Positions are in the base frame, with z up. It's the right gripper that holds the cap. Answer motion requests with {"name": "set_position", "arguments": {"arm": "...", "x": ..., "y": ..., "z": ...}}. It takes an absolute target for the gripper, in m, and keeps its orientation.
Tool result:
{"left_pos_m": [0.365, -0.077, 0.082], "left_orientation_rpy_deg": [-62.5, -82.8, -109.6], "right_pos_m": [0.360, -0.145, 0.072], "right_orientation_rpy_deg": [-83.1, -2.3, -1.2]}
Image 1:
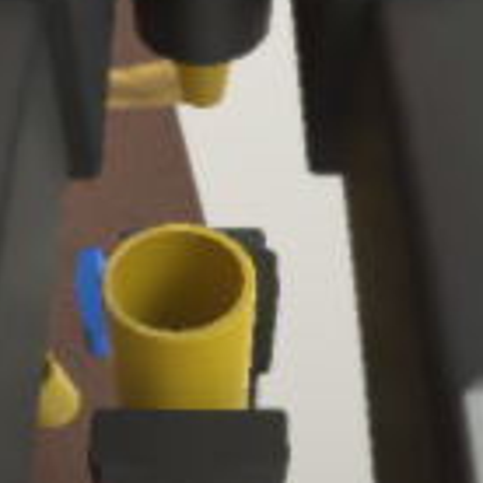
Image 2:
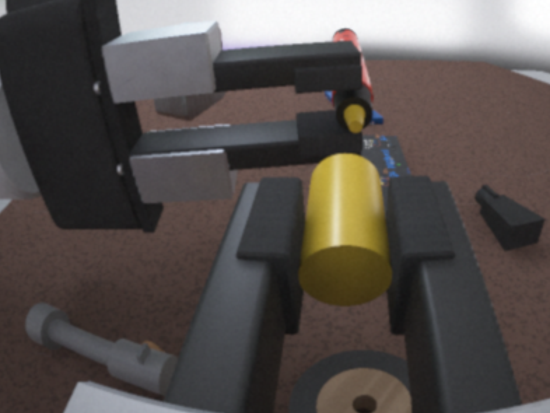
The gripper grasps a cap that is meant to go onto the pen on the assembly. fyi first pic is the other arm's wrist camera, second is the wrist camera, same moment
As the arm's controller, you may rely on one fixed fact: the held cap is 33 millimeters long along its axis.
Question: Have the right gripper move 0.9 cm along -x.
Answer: {"name": "set_position", "arguments": {"arm": "right", "x": 0.351, "y": -0.145, "z": 0.072}}
